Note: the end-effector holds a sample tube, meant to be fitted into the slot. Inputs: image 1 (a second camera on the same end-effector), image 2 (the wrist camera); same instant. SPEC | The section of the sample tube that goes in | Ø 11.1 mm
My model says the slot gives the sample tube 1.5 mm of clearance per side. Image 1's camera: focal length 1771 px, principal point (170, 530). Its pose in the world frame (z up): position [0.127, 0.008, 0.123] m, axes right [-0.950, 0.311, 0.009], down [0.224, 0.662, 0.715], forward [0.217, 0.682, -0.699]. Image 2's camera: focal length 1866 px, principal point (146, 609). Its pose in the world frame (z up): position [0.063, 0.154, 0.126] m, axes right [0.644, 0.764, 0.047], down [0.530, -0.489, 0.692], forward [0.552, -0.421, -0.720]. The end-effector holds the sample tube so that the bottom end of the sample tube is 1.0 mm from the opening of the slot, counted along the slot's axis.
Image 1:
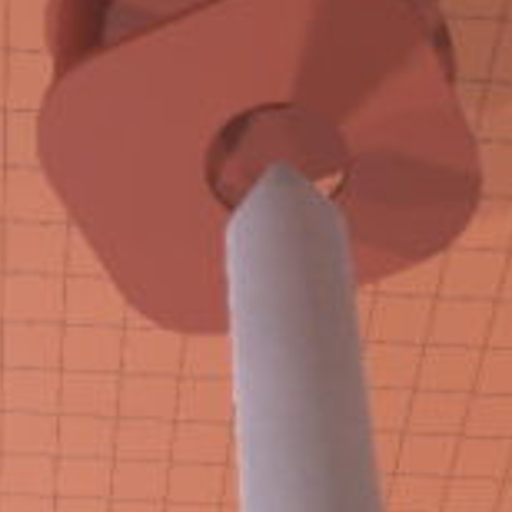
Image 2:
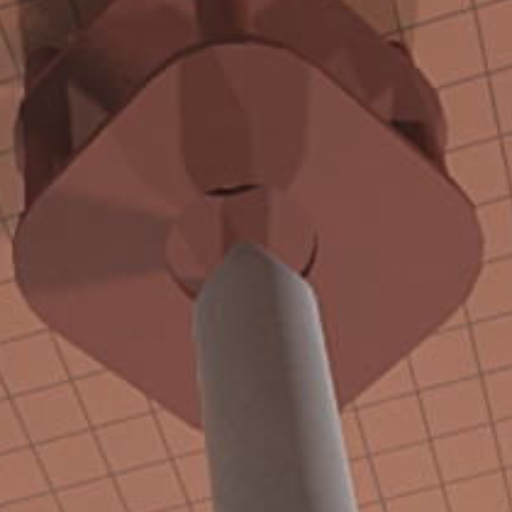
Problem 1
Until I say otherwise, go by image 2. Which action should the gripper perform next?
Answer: It's lined up and straight, so push it straight in.
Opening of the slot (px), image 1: (277, 165)
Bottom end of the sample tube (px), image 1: (281, 174)
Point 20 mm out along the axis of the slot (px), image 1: (288, 293)
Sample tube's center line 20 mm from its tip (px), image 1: (293, 303)
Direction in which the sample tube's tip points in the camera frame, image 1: [-0.01, -0.72, 0.70]
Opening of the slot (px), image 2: (241, 250)
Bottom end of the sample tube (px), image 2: (244, 252)
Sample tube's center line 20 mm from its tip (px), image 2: (264, 384)
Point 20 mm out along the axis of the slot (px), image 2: (261, 380)
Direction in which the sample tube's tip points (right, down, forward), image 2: [-0.05, -0.69, 0.72]
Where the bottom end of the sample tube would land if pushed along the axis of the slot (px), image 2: (243, 246)
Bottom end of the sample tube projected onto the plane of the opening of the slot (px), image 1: (280, 168)

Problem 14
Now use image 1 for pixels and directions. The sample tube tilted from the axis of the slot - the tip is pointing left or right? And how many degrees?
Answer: 0 degrees

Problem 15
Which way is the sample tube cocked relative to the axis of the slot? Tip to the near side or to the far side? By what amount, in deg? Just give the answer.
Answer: 0 degrees
